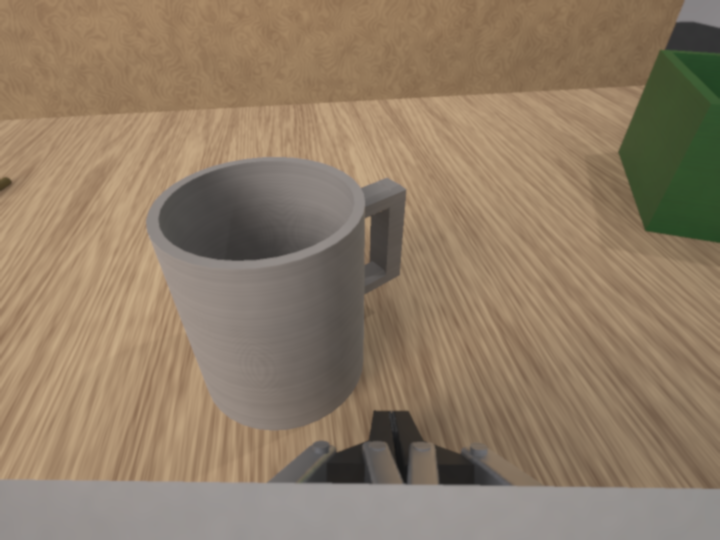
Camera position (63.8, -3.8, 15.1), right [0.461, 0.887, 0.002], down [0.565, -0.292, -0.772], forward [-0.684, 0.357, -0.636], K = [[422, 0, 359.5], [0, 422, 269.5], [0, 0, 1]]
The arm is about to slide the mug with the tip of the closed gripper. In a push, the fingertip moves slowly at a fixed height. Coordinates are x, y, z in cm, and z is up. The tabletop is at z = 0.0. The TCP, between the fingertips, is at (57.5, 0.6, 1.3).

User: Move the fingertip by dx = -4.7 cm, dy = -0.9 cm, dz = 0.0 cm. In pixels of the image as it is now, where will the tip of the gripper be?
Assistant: (313, 354)

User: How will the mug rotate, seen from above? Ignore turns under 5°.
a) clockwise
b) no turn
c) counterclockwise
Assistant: b
